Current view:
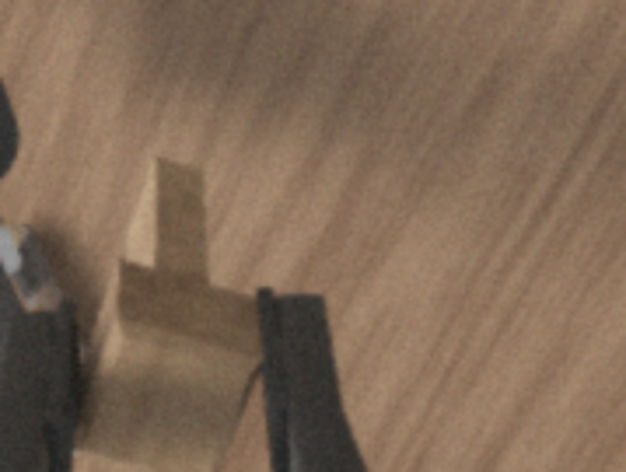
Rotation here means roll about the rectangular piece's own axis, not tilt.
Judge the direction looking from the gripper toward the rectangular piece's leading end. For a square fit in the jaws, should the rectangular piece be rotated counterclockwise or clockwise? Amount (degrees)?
22° counterclockwise
